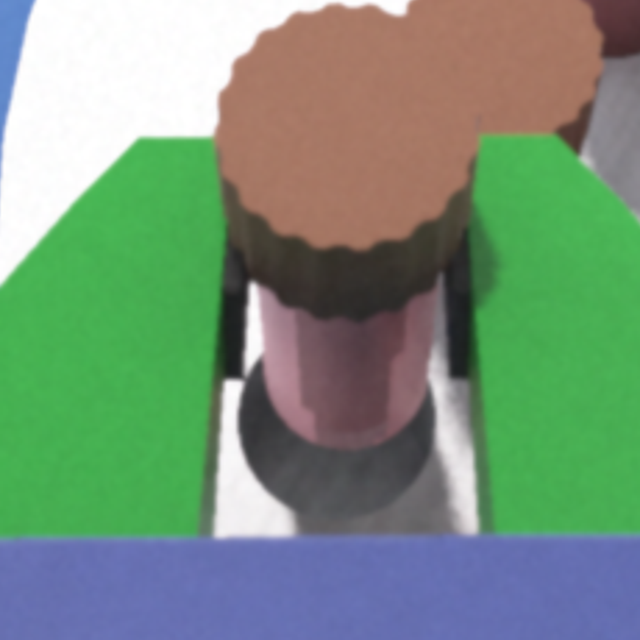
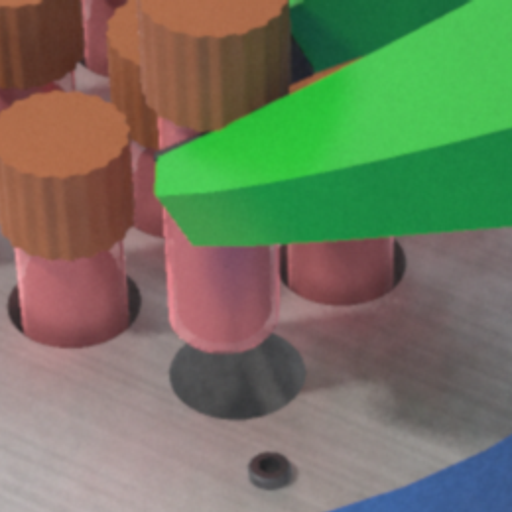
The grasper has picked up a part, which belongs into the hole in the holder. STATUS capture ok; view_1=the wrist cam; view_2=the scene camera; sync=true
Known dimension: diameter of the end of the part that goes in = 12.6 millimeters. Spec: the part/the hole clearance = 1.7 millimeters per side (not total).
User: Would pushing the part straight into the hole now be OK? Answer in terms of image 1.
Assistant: Not yet. Move the part 1.3 mm nearer to the camera. Then guide it straight in.
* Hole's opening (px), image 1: [336, 415]
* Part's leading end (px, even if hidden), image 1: [347, 369]
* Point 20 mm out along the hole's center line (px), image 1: [335, 329]
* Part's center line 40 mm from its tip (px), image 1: [347, 154]
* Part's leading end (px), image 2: [224, 320]
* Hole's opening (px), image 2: [237, 372]
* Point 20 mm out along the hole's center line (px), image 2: [233, 239]
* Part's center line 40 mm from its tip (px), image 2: [214, 31]
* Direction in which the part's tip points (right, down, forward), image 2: [-0.02, 0.68, 0.73]
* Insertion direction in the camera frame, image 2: [-0.02, 0.68, 0.73]
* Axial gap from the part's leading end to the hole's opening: 7.4 mm
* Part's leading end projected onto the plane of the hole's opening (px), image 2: [226, 367]
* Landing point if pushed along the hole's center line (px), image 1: [347, 399]
